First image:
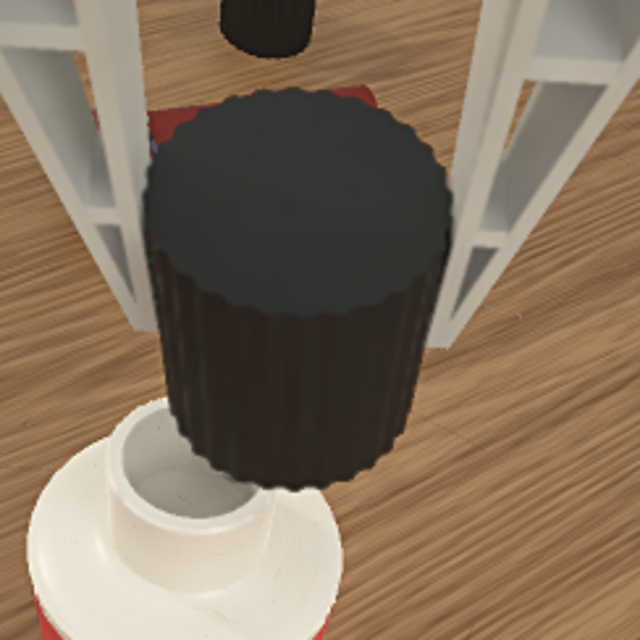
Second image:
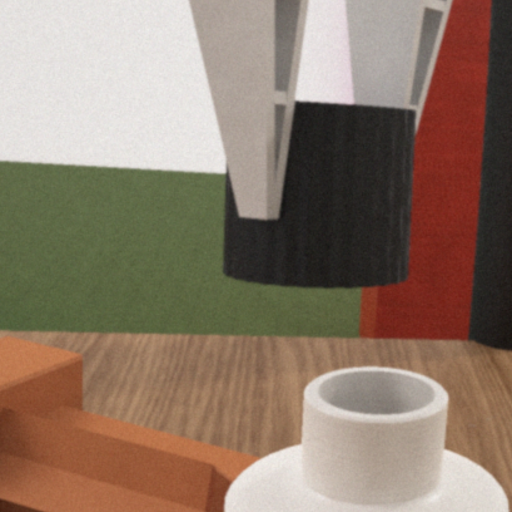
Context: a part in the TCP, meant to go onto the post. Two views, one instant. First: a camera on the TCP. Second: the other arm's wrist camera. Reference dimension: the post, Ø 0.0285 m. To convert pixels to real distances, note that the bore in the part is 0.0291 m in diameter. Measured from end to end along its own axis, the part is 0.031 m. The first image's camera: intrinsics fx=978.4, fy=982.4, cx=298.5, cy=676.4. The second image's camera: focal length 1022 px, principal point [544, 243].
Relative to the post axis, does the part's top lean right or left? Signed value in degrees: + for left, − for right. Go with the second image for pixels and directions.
0.9

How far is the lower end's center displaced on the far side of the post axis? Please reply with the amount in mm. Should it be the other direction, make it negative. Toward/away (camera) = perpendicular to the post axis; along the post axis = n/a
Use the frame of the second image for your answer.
-6

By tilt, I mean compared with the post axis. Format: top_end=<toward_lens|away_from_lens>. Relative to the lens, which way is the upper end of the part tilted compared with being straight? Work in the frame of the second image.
top_end=away_from_lens

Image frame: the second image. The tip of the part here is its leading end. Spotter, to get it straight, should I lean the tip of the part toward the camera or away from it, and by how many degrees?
Away from the camera, 7.6°
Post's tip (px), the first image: [194, 459]
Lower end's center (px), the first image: [290, 388]
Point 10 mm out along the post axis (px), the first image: [197, 416]
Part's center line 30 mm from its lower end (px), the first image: [298, 206]
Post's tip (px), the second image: [377, 391]
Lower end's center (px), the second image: [317, 274]
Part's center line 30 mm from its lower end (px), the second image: [323, 112]
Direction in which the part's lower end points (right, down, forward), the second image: [-0.06, 0.99, 0.10]
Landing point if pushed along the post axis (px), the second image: [310, 401]
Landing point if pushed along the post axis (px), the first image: [268, 502]

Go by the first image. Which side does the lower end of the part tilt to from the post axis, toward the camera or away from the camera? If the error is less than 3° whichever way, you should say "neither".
Away

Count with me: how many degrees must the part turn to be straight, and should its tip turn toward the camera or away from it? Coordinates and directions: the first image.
5.3 degrees, toward the camera.
